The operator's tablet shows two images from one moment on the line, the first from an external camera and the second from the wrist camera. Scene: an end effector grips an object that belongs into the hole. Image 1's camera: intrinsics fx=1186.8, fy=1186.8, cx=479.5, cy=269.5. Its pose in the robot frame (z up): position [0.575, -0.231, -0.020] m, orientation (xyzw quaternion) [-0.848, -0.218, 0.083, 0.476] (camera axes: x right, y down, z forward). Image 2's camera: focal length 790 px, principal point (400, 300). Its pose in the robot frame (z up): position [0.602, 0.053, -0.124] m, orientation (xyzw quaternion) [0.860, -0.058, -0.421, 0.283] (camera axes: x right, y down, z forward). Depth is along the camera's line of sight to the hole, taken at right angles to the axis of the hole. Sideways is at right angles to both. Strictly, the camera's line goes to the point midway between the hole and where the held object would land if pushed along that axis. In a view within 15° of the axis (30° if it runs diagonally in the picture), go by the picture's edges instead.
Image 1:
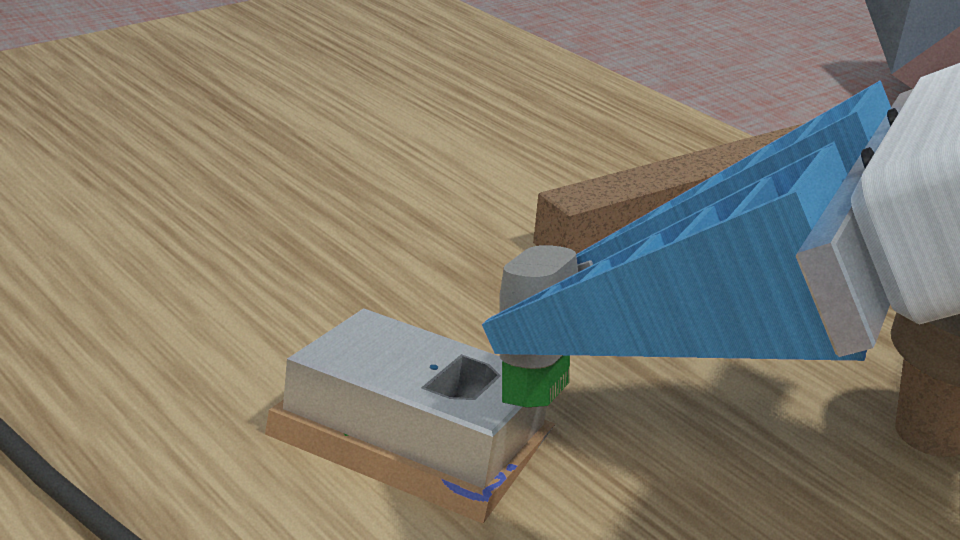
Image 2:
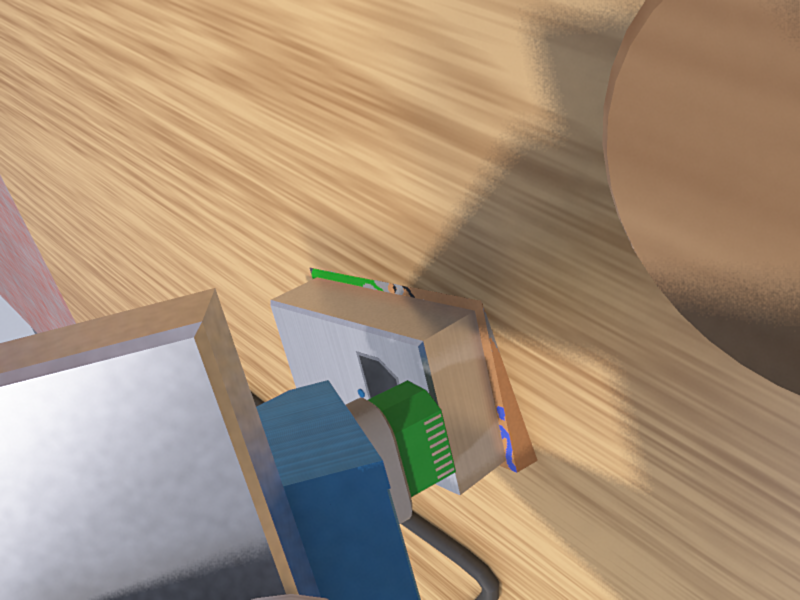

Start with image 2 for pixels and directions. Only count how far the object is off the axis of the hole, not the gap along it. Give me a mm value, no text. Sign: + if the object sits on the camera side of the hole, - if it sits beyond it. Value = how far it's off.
15.2
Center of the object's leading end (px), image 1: (538, 390)
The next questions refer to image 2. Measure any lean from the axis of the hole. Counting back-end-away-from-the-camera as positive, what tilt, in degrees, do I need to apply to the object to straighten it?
-7 degrees
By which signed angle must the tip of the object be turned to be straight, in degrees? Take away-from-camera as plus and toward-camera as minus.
+7°
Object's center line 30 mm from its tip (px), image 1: (540, 265)
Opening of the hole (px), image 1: (464, 379)
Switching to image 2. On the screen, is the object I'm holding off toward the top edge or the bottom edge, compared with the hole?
bottom
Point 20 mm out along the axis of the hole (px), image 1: (476, 301)
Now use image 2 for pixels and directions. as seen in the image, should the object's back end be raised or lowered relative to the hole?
it should be lowered.
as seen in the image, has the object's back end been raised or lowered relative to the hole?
it's been raised.
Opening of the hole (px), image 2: (386, 402)
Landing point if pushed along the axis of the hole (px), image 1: (536, 403)
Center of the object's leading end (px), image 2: (434, 431)
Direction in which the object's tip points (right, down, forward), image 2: [0.83, -0.36, 0.42]
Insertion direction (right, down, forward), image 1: [-0.14, 0.90, 0.40]
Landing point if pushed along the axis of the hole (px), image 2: (447, 422)
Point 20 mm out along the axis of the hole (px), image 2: (306, 452)
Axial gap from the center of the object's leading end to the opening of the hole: 3.4 mm
